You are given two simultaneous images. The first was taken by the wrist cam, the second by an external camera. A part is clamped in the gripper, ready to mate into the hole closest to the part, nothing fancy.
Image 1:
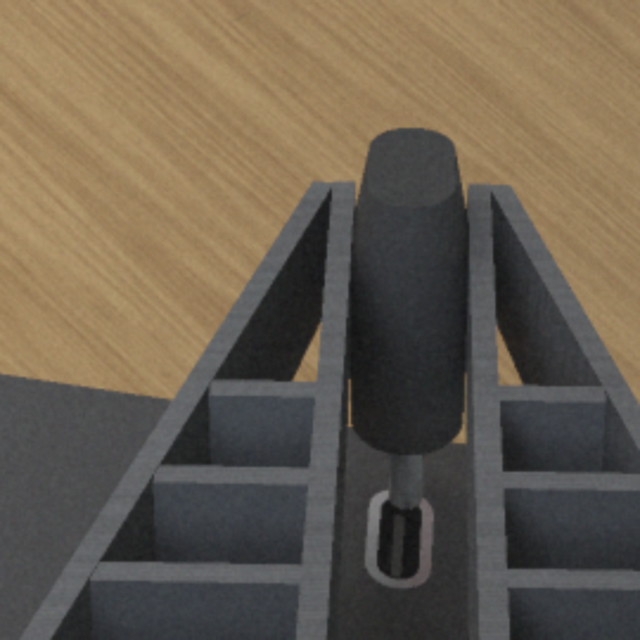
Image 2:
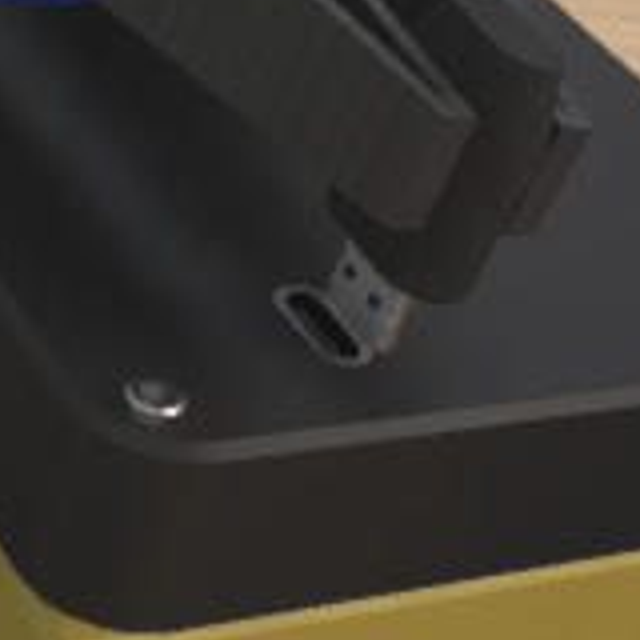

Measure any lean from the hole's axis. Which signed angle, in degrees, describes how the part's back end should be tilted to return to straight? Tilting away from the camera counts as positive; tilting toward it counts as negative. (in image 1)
-2°
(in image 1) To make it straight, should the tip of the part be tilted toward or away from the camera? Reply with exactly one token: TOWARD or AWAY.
AWAY
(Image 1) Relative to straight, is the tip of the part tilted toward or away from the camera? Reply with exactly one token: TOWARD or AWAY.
TOWARD
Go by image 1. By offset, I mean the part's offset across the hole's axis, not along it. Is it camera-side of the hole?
No.
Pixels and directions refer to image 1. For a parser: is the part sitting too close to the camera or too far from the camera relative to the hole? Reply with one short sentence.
It is too far from the camera.
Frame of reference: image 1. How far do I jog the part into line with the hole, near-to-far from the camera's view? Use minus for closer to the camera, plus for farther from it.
-3.6 mm
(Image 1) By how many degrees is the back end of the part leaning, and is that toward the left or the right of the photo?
9°, toward the left.
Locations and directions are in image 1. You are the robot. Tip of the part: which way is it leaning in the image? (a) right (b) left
a
